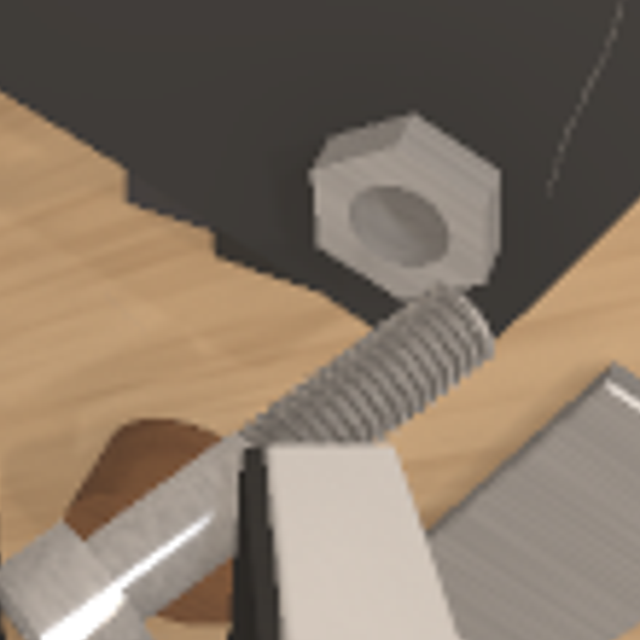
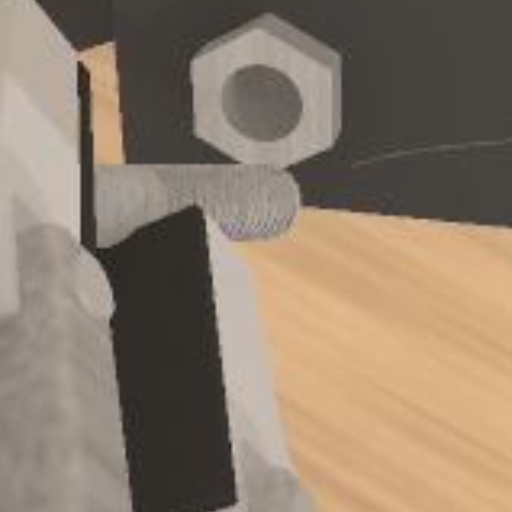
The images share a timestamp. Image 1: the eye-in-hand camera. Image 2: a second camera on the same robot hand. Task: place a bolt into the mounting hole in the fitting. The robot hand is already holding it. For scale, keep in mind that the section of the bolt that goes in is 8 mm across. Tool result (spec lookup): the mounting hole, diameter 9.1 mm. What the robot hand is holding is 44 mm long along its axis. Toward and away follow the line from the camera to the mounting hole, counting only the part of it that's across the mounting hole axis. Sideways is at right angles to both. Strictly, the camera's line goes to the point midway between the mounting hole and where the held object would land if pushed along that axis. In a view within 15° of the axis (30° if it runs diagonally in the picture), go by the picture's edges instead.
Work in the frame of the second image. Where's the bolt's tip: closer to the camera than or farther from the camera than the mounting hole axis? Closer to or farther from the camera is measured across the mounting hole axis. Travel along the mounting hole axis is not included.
farther
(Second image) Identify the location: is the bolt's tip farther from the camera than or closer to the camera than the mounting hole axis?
farther
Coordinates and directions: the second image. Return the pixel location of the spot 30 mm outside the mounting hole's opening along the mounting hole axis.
(175, 234)
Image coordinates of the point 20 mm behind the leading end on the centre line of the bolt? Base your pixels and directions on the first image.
(272, 463)
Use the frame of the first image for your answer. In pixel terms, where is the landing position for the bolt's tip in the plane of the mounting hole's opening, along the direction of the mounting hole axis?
(491, 259)
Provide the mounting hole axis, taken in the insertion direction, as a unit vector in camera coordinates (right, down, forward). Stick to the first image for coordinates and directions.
[0.43, -0.73, 0.52]
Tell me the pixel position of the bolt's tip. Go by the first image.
(464, 320)
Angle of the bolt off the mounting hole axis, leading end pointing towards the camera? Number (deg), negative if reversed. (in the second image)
-9
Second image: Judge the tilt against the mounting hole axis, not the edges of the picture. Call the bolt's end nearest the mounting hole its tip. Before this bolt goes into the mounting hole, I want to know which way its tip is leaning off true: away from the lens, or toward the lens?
Away from the lens
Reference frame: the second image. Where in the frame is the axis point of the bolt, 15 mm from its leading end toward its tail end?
(180, 204)
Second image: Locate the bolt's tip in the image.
(272, 201)
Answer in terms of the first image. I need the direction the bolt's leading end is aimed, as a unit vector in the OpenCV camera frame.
[0.80, -0.58, 0.13]
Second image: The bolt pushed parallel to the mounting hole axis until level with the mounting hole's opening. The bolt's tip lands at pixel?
(289, 170)
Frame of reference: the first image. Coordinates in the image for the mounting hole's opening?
(398, 227)
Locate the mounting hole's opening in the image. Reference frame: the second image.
(261, 103)
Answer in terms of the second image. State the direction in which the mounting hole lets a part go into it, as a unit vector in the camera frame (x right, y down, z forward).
[0.39, -0.40, 0.83]
